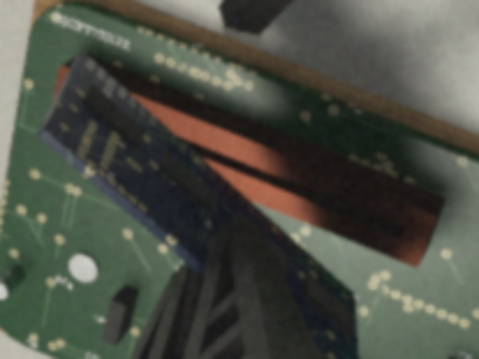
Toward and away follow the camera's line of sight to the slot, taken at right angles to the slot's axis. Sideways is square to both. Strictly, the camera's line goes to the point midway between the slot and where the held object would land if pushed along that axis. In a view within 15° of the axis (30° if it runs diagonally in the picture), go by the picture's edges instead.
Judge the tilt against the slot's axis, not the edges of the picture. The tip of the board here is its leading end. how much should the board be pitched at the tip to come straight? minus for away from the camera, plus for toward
+12°
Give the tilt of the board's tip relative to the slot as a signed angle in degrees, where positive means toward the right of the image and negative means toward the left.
-13°
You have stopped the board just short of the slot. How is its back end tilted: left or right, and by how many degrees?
Right, 13°
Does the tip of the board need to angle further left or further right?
Further right
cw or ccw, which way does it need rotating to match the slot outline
ccw
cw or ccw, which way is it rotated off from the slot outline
cw
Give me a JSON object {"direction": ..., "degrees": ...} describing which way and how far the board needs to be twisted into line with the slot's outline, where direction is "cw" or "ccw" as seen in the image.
{"direction": "ccw", "degrees": 29}
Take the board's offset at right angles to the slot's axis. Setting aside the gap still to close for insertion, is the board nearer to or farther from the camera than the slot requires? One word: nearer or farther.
nearer
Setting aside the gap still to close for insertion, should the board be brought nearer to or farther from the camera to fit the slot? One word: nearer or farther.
farther
